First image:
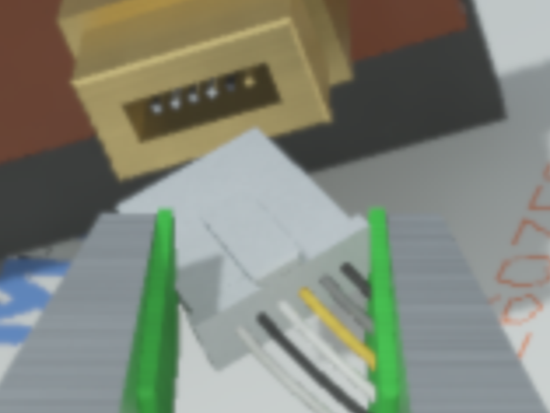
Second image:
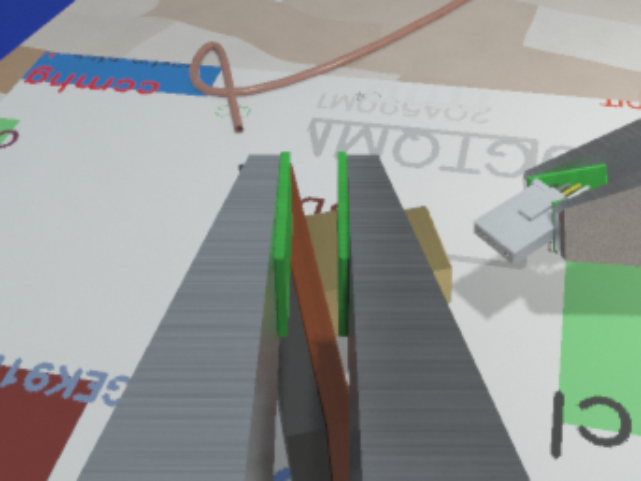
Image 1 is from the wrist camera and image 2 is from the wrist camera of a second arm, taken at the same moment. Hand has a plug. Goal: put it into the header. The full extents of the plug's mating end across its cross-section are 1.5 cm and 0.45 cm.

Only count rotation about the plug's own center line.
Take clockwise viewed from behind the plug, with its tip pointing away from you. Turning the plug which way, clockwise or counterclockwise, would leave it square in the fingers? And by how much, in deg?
22° clockwise

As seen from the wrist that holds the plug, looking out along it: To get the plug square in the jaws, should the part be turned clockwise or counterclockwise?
Clockwise

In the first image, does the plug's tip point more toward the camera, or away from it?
Away

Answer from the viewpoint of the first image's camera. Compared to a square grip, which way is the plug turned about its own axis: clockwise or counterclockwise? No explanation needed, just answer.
Counterclockwise
